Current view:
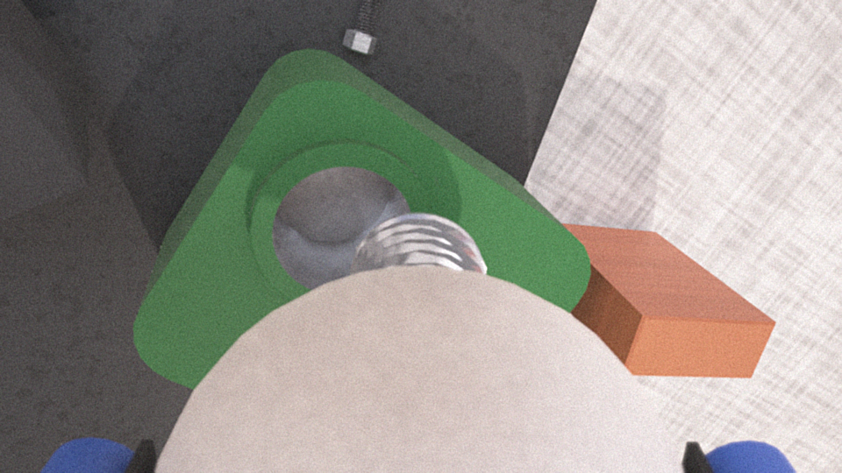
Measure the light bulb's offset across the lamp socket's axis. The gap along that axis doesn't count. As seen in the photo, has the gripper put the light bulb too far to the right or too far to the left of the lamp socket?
It has put it too far to the right.

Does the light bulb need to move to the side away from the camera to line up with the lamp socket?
No

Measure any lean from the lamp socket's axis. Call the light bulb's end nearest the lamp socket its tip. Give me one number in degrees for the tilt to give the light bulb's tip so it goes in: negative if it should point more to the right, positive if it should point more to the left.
+11°

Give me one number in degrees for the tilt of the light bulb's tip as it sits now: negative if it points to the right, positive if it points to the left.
-11°
